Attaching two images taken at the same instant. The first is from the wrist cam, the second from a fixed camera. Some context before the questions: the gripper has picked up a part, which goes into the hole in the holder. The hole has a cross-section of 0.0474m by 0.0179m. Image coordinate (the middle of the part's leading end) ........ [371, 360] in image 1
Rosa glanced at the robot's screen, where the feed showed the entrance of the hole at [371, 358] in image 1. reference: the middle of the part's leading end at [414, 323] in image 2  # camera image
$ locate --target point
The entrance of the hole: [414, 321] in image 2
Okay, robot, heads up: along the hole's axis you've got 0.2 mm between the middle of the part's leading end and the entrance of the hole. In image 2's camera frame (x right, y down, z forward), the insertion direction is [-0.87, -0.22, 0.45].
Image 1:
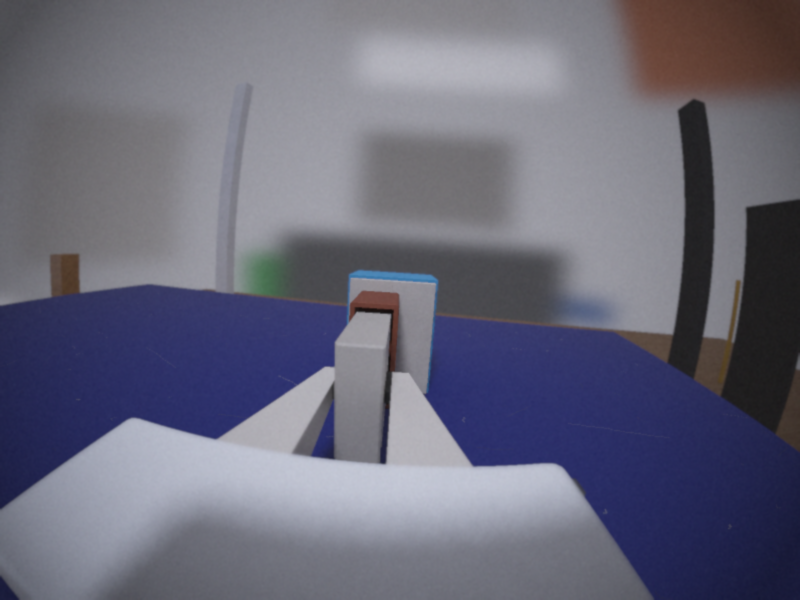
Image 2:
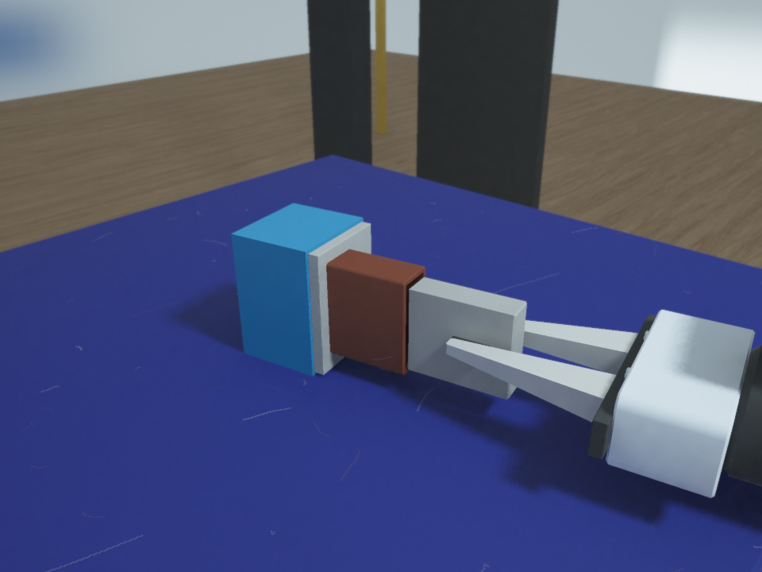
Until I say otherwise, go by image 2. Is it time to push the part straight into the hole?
Yes. It's lined up and straight, so slide it straight in.
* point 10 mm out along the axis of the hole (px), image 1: [369, 365]
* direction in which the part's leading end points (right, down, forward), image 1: [0.01, -0.13, 0.99]
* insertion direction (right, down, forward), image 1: [0.01, -0.14, 0.99]
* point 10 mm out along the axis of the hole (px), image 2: [432, 326]
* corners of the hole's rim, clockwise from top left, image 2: [406, 285], [423, 271], [421, 354], [405, 370]
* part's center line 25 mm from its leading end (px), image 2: [460, 336]
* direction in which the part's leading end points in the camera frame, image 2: [-0.87, -0.22, 0.45]
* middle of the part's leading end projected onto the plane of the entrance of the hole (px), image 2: [414, 323]
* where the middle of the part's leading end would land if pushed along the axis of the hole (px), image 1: [371, 360]
